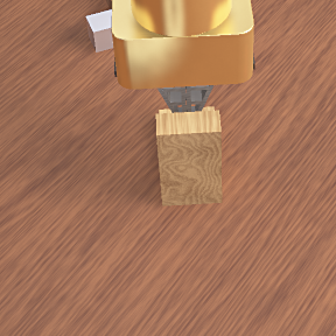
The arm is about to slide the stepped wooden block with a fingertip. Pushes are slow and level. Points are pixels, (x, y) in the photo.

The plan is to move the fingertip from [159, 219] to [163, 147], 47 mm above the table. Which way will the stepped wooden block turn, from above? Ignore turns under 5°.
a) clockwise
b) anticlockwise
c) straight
a
